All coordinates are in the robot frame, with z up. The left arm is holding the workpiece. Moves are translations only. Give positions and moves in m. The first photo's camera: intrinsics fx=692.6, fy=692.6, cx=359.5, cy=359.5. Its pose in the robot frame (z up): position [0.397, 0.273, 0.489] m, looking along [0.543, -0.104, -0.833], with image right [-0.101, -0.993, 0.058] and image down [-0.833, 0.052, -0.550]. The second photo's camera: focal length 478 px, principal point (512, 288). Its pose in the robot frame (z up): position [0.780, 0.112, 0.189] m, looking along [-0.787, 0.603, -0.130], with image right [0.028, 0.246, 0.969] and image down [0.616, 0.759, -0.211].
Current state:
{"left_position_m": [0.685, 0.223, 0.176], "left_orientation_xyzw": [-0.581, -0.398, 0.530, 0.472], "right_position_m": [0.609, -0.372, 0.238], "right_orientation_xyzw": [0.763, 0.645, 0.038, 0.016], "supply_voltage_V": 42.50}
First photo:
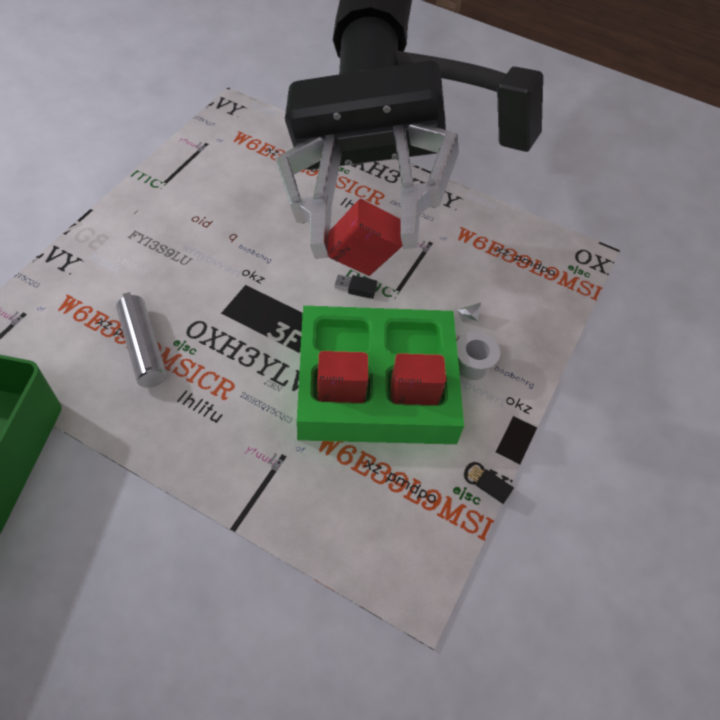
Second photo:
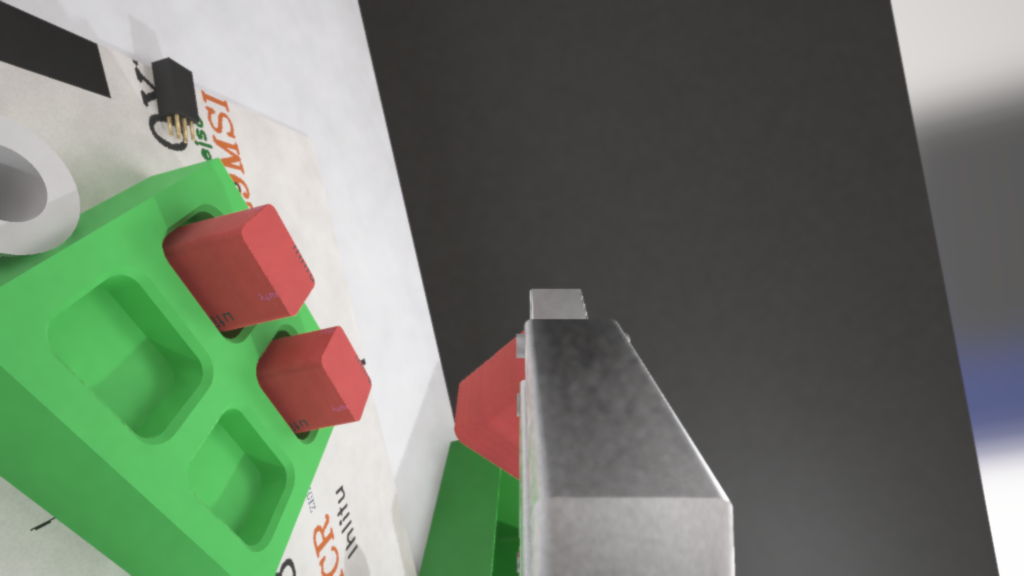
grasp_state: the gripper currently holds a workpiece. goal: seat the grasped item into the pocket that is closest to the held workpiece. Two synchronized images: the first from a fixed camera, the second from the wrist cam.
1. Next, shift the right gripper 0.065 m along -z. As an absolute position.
[0.609, -0.372, 0.173]

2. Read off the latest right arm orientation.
[0.763, 0.645, 0.038, 0.016]
